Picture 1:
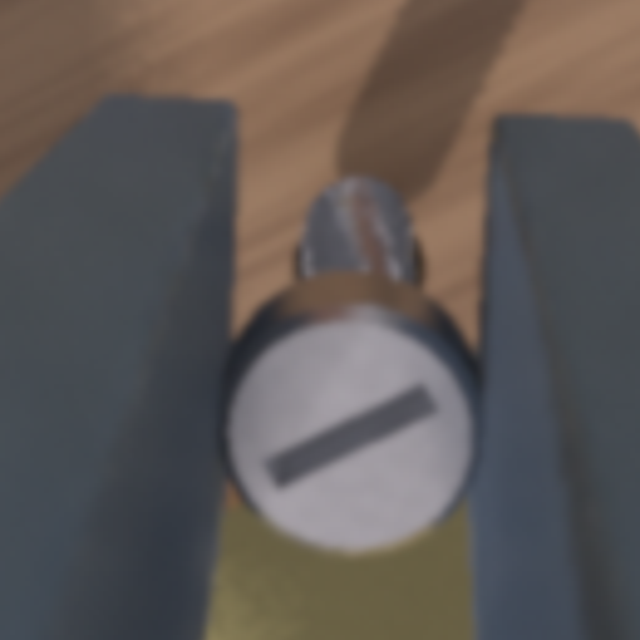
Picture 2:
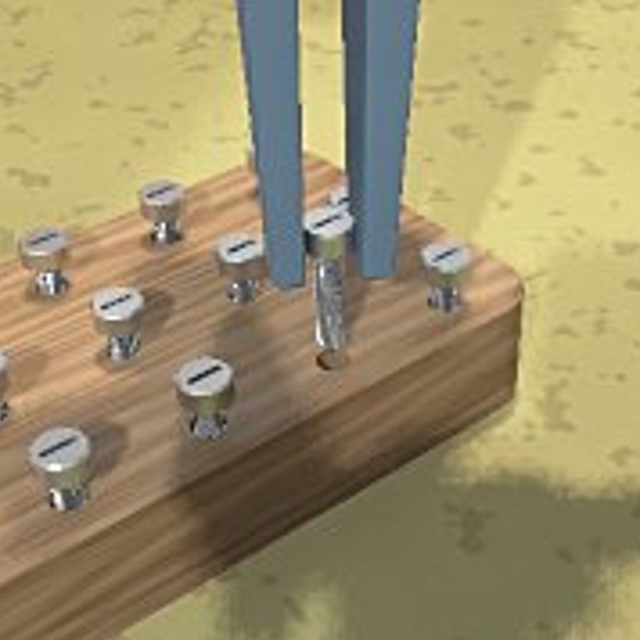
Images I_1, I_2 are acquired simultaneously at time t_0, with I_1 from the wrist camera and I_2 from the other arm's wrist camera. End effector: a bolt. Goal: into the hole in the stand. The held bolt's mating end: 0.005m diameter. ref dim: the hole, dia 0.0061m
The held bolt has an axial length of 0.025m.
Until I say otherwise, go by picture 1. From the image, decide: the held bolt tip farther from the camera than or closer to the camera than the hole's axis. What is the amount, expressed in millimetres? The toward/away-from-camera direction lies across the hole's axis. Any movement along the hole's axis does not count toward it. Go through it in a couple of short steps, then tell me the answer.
Picture 1: tip at [358, 227], hole at [359, 268]
Picture 2: tip at [330, 342], hole at [333, 360]
Let g be the gap along the axis, d the offset away from picture 1's camera, and s the offset to the right in picture 1
s ≈ -0.1 mm
In picture 1 it looks -1.9 mm out along the axis: 0.31 g + 0.95 d = -1.9
In picture 2 it looks 3.2 mm out along the axis: 0.79 g - 0.61 d + 0.08 s = 3.2
Solving: g = 2.0 mm, d = -2.7 mm
Answer: Closer, 2.7 mm
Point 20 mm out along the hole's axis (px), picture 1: [352, 430]
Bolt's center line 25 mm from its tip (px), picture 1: [349, 435]
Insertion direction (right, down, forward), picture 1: [0.11, -0.23, 0.97]
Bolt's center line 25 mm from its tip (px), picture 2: [327, 221]
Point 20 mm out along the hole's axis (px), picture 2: [331, 265]
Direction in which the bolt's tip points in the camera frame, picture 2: [0.04, 0.82, 0.58]
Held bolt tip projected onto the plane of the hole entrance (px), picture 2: [330, 351]
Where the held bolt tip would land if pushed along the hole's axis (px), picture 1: [359, 214]
